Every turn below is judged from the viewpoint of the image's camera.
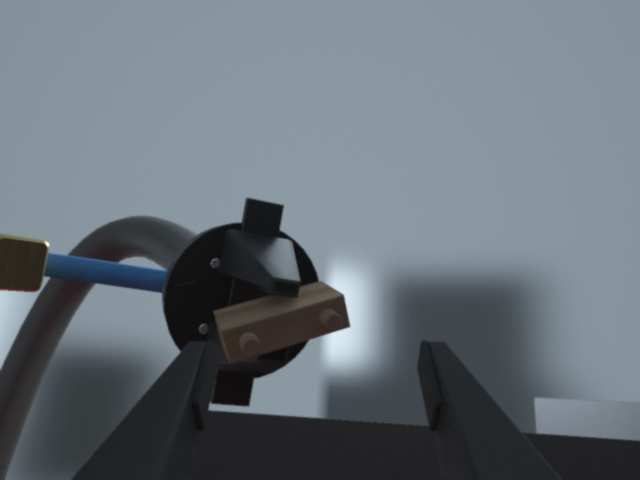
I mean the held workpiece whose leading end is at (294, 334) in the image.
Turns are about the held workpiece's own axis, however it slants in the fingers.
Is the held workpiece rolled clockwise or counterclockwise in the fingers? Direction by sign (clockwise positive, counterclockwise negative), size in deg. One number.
-24
